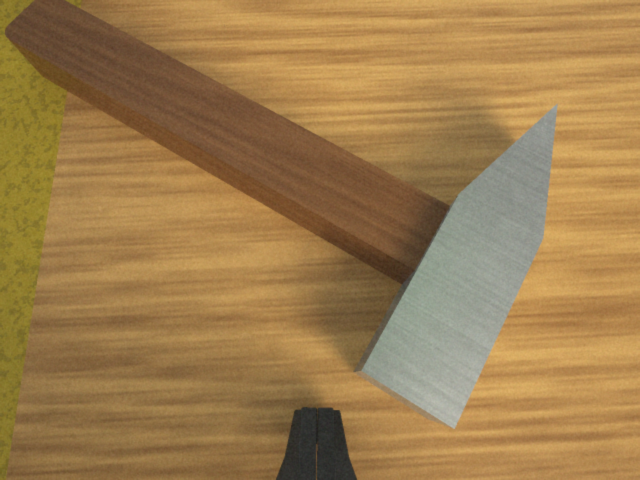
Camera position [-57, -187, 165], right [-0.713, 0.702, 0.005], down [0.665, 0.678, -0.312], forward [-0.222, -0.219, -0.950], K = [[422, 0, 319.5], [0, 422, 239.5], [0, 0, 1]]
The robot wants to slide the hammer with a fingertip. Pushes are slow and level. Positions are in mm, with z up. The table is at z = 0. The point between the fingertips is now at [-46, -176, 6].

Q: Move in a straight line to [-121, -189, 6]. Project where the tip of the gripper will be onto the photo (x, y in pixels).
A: [432, 255]

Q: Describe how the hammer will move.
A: It slides along with almost no turn.

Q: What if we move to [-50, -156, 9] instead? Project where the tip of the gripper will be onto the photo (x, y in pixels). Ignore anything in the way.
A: [370, 463]

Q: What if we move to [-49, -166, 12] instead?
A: [346, 444]
